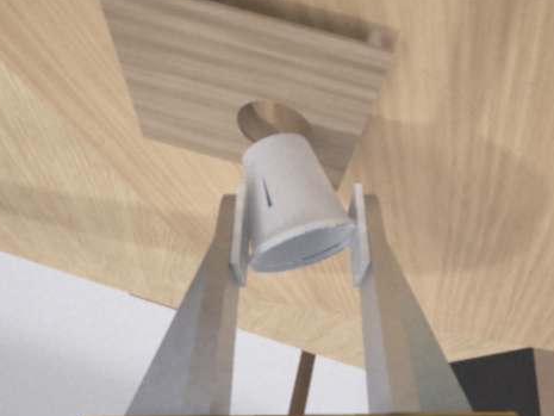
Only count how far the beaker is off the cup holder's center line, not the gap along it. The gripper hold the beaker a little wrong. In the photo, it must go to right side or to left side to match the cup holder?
Left side

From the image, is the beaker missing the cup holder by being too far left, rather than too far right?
No

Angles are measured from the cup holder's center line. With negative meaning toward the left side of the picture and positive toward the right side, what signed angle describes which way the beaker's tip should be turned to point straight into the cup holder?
+31°

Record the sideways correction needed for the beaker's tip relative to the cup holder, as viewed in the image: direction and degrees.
Right, 31°

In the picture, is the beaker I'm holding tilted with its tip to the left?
Yes
